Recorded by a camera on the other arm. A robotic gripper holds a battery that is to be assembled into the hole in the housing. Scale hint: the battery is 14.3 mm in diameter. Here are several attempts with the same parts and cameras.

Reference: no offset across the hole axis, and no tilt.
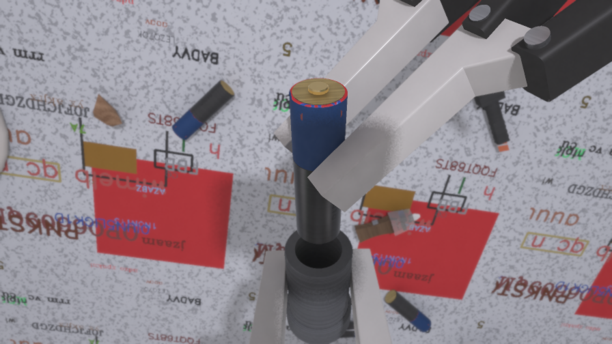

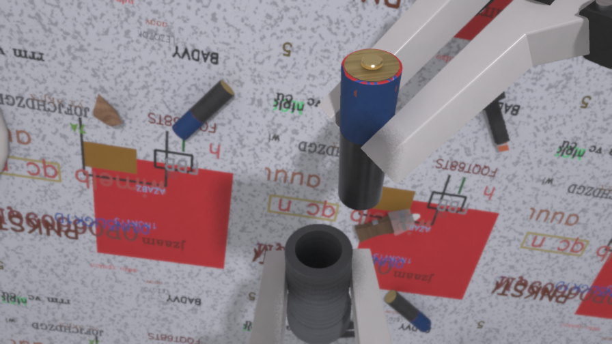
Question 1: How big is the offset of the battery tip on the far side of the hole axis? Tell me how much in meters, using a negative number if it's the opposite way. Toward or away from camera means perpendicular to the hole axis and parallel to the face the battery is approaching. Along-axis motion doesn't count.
0.0100
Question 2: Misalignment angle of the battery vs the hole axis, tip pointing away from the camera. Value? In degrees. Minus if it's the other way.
9.1
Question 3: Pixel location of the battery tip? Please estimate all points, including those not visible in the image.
(359, 193)

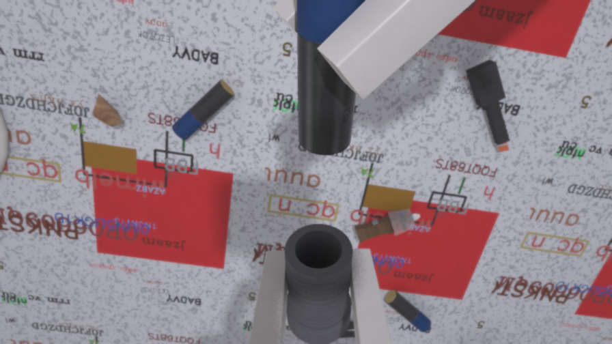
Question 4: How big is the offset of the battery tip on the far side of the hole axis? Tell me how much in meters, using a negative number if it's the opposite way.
0.0011
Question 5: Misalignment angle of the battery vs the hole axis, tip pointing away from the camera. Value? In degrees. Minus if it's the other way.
3.3
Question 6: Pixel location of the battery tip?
(324, 138)

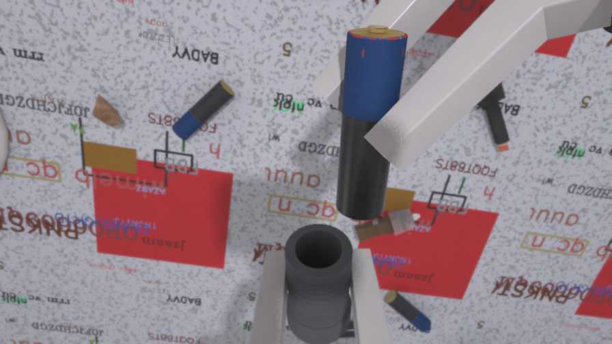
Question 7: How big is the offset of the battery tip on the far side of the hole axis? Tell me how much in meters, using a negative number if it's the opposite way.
-0.0020
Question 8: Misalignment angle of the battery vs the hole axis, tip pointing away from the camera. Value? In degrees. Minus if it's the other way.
-11.5
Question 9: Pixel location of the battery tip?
(359, 207)

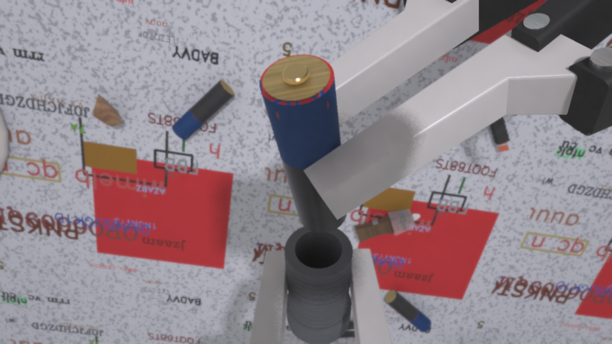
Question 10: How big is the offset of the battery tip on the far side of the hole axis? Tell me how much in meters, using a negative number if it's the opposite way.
-0.0062
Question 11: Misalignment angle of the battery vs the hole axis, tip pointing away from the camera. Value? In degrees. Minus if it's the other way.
12.9
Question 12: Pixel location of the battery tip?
(322, 211)

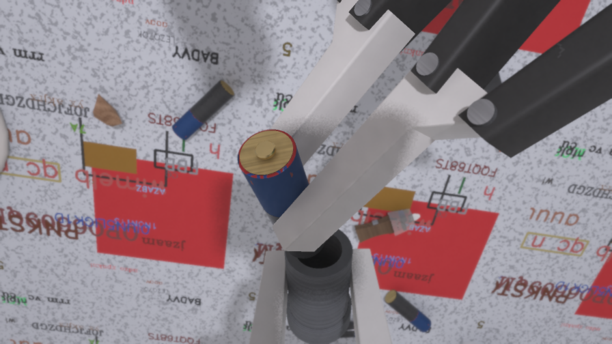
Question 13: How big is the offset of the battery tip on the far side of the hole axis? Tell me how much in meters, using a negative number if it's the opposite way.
0.0008
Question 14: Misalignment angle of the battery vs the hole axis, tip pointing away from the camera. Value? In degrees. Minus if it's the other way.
15.2
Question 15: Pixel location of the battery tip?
(305, 238)

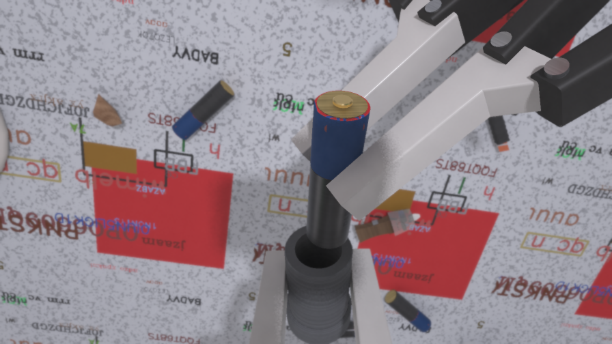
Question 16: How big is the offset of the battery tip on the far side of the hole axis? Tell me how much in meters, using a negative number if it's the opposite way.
0.0015
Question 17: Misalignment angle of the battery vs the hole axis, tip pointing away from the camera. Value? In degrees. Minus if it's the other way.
0.5
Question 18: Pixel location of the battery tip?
(327, 232)

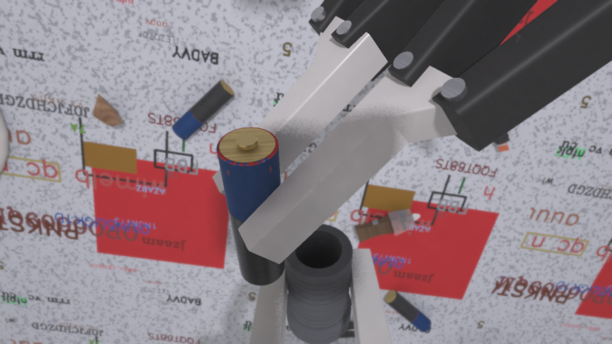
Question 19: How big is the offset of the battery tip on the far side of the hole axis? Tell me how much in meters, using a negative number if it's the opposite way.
-0.0082
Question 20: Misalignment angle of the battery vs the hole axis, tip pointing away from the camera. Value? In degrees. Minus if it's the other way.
2.3
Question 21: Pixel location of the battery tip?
(262, 266)
